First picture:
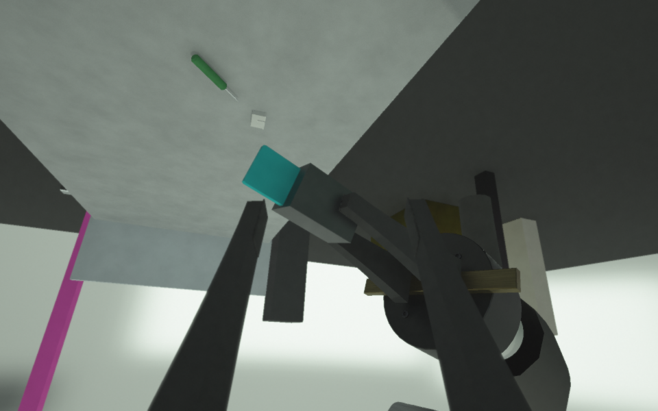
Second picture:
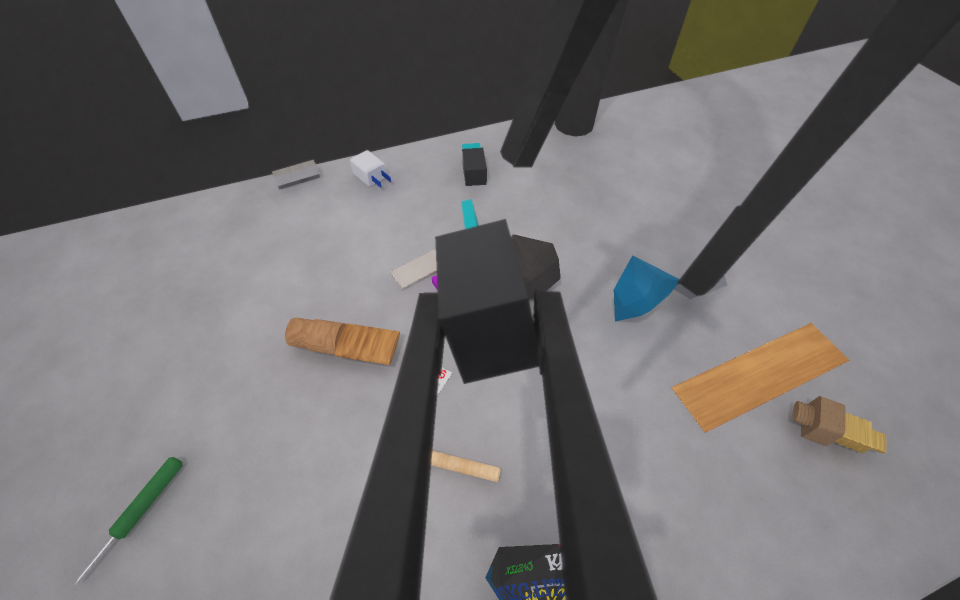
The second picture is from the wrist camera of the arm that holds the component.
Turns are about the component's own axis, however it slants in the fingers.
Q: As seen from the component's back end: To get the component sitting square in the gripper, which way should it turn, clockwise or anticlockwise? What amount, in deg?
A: 12° clockwise
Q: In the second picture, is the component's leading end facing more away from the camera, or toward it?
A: away
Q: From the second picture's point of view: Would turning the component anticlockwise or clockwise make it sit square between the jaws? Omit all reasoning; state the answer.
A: clockwise
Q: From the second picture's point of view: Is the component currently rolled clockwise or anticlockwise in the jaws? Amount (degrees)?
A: 12° anticlockwise
